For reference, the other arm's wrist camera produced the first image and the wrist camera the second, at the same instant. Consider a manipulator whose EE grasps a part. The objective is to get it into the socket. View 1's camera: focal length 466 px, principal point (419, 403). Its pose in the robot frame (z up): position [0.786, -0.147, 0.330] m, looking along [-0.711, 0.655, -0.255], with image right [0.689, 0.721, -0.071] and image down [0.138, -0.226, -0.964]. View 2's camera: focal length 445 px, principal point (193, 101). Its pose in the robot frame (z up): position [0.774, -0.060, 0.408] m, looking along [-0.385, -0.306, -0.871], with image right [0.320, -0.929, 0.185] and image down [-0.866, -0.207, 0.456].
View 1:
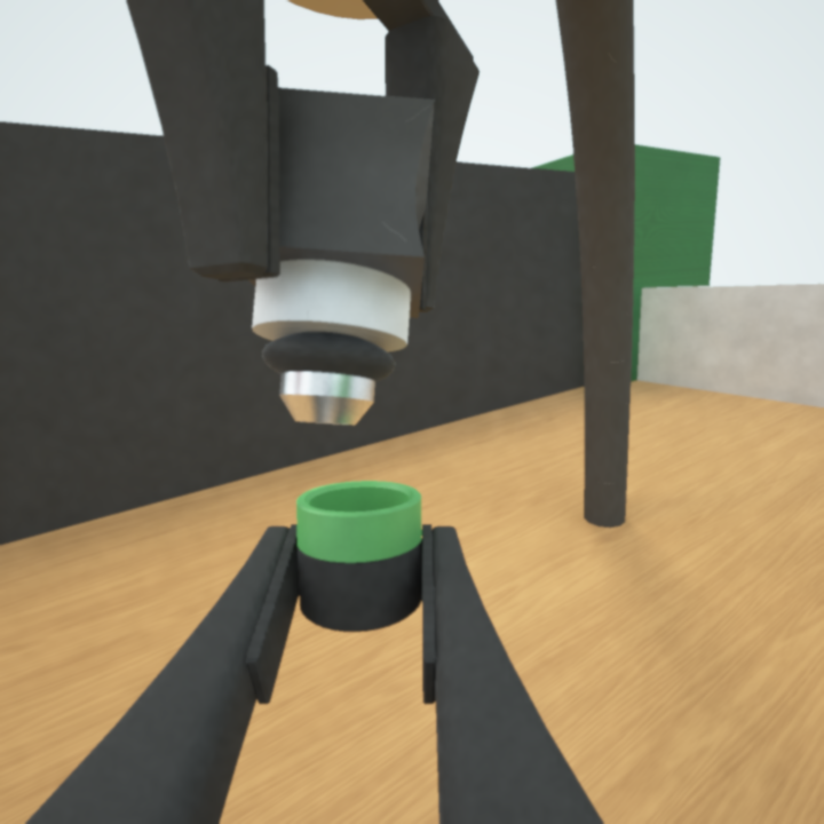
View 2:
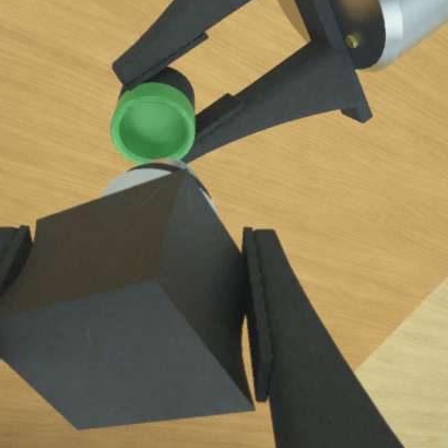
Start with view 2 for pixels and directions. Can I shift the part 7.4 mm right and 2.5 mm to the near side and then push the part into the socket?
No. That move goes the wrong way. Tilt the part's back end 9° right, pivoting on its leading end. Shift the part 7.4 mm left and 2.5 mm to the near side. Then push it straight in.

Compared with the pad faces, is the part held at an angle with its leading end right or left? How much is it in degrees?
9° right
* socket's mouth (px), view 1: (359, 495)
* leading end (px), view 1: (325, 423)
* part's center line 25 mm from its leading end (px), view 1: (334, 305)
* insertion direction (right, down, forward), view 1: [0.01, 1.00, 0.08]
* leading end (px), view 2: (172, 174)
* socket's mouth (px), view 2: (152, 133)
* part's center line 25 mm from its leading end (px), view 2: (151, 238)
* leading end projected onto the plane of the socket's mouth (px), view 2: (174, 142)
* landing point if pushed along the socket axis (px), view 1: (327, 501)

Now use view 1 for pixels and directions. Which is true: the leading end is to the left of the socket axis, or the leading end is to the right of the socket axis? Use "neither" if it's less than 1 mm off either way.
left

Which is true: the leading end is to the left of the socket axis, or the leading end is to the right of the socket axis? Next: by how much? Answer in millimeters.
6.9 mm left
